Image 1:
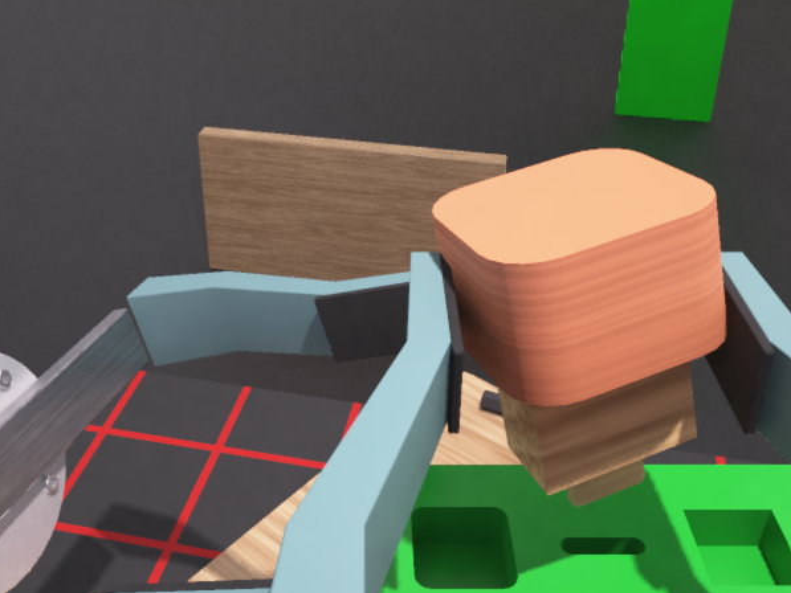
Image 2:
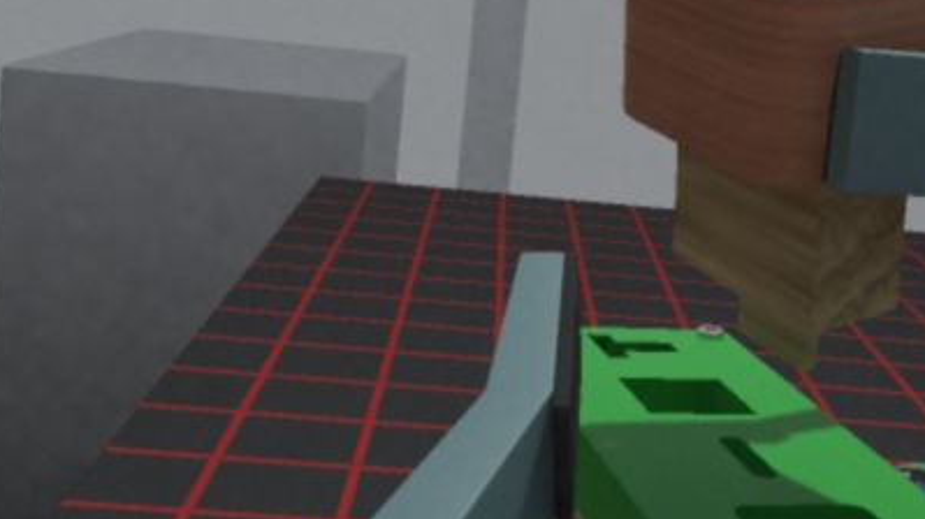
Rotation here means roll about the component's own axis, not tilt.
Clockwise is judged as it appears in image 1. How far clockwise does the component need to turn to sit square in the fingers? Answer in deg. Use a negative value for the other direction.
+17
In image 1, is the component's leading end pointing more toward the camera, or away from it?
Away
